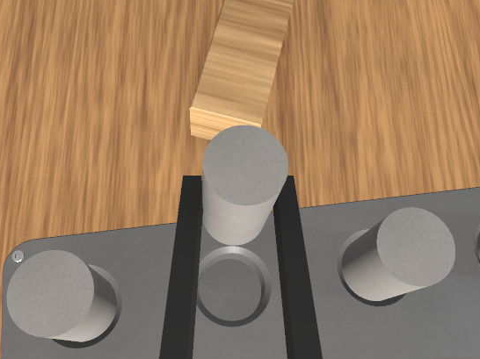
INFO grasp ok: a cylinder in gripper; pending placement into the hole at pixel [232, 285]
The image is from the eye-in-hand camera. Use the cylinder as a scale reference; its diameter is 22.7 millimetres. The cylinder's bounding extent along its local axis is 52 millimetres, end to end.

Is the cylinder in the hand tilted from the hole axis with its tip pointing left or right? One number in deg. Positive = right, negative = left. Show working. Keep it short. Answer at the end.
Tip at [233, 213]
50 mm back along its center line: [245, 166]
If it were straight, that would be at [244, 166]
The difference has a component of 0.3 px right
At about 3.75 px/mm, that's 0.3 / 3.75 = 0.1 mm
Its top leans asin(0.1 / 50) = 0° that way
Answer: 0

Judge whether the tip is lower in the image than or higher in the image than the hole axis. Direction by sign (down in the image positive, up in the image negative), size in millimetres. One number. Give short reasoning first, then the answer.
Tip at [233, 213], hole at [232, 285]
Gap along the axis ≈ 1.3 mm
Pushed straight in, it lands at [233, 214]
Its miss has a component of 70.7 px up in the image
Scale that way ≈ 2.85 px/mm
Offset = 70.7 / 2.85 = 24.8 mm
Answer: -24.8

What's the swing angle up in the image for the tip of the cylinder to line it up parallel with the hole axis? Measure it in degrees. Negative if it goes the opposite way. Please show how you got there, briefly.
Tip at [233, 213]
50 mm back along its center line: [245, 166]
If it were straight, that would be at [244, 166]
The difference has a component of 0.0 px down in the image
At about 3.54 px/mm, that's 0.0 / 3.54 = 0.0 mm
Its top leans asin(0.0 / 50) = 0° that way
Answer: 0

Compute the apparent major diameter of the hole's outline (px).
69

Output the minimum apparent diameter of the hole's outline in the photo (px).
67

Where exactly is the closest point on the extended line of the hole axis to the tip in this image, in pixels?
[232, 285]
